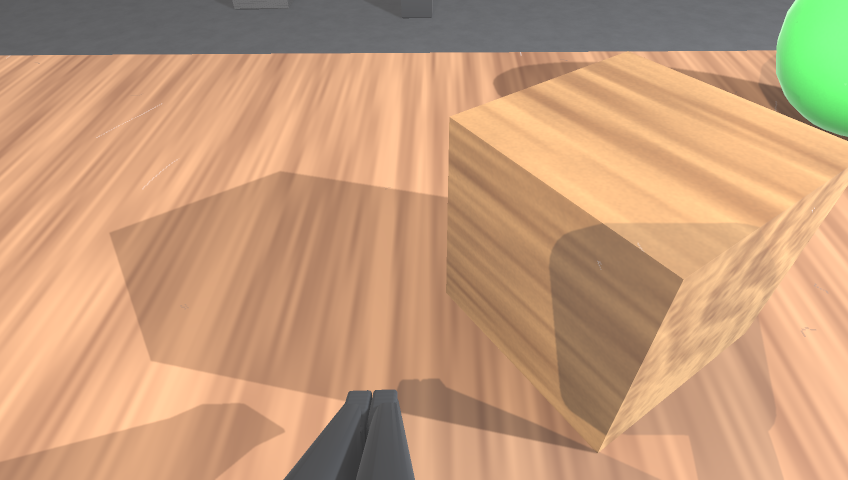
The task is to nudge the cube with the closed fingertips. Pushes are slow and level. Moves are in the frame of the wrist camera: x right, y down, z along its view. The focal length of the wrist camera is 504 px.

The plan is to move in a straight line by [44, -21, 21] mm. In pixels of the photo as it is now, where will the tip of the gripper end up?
[568, 289]

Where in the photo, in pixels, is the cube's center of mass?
[613, 236]

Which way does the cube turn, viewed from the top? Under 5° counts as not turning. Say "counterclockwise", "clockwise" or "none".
none

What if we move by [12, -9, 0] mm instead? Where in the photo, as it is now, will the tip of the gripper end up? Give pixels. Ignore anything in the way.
[433, 361]

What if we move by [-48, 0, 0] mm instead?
[122, 408]
